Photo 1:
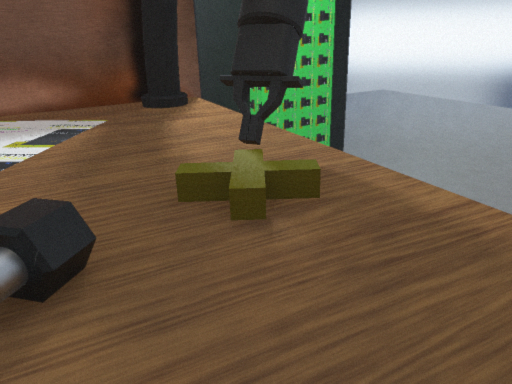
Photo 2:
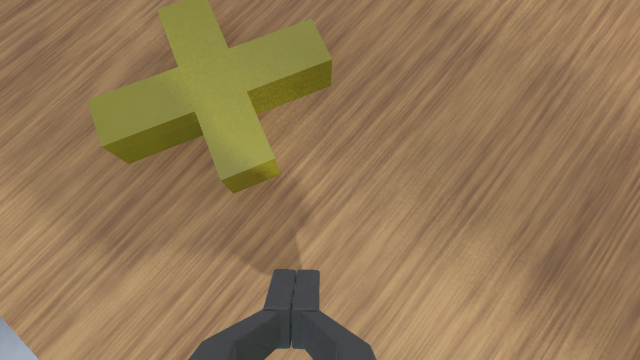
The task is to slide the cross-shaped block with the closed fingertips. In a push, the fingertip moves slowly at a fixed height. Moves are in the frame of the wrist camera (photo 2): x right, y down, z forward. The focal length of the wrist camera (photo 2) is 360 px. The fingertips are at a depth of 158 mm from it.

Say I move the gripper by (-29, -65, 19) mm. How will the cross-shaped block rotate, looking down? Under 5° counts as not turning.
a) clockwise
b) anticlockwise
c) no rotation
c
